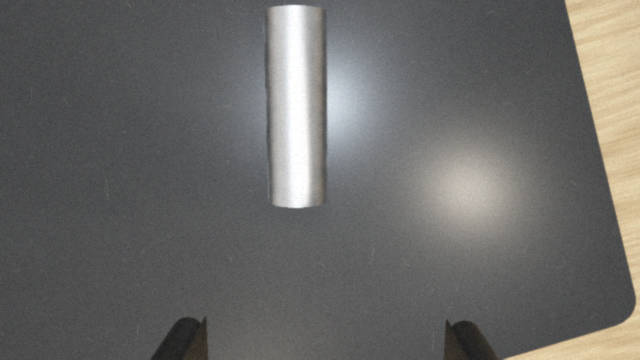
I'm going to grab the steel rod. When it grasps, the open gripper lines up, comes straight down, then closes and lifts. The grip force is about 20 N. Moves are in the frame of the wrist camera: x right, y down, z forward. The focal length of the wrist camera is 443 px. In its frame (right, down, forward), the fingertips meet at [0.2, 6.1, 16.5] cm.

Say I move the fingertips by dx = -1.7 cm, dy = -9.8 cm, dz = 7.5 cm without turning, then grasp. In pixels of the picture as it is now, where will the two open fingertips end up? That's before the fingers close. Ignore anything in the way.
[211, 109] and [374, 110]

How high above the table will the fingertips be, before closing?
3.1 cm

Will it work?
No

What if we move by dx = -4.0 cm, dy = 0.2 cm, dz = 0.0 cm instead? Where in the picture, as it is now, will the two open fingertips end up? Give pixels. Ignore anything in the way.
[100, 347] and [336, 350]
